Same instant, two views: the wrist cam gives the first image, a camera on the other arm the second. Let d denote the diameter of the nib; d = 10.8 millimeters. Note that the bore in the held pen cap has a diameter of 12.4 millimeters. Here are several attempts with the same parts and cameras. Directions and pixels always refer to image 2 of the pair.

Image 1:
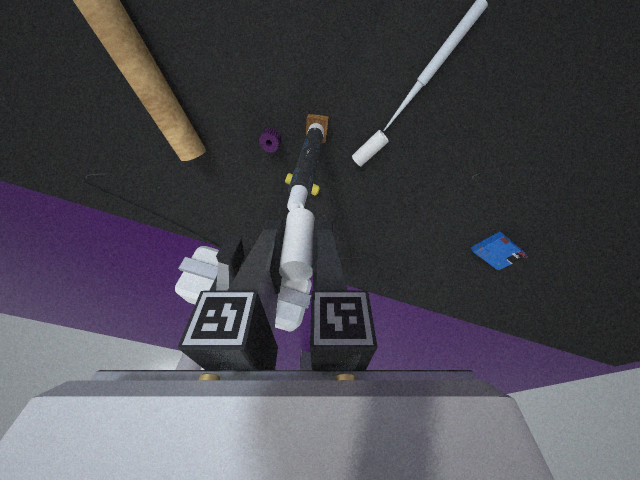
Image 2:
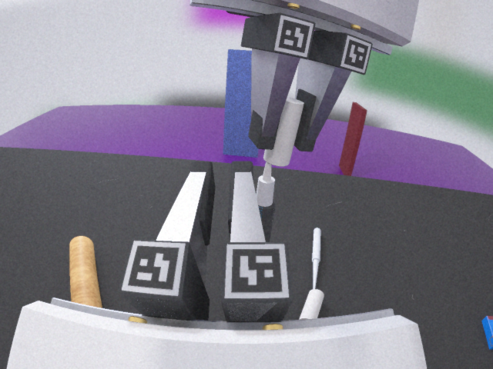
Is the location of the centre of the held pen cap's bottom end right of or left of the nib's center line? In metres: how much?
Right, 0.0042 m

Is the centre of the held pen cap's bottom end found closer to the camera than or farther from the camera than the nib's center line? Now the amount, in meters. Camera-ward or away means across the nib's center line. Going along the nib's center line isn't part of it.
Farther, 0.0029 m

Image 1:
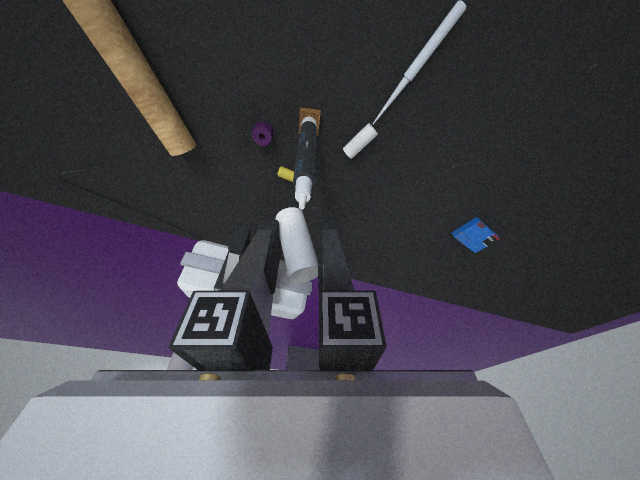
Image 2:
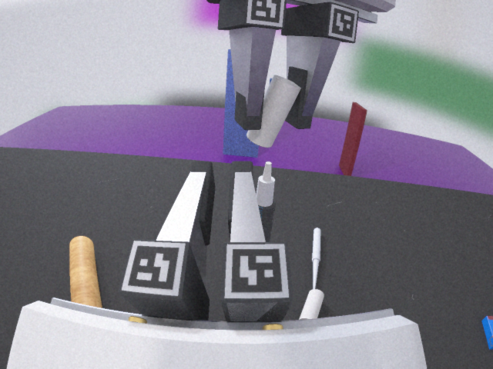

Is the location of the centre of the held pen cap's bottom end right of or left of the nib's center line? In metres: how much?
Left, 0.0067 m

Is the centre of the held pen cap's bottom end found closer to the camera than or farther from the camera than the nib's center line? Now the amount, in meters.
Farther, 0.0008 m
